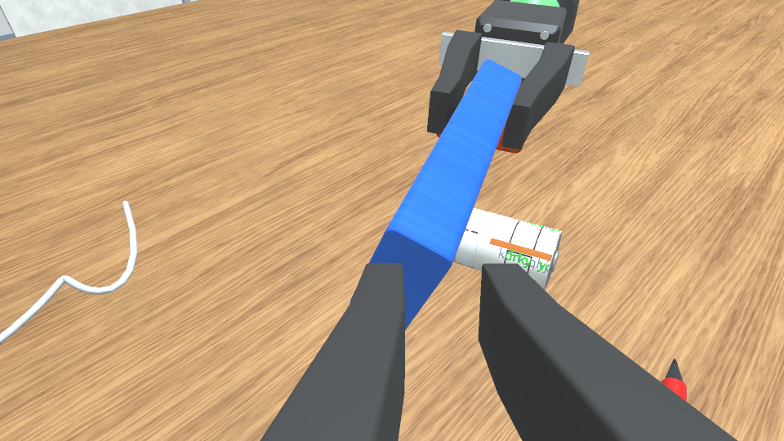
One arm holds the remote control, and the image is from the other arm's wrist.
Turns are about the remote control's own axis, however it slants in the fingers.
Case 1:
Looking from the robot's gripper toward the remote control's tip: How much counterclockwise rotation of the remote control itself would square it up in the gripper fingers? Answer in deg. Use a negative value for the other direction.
-19
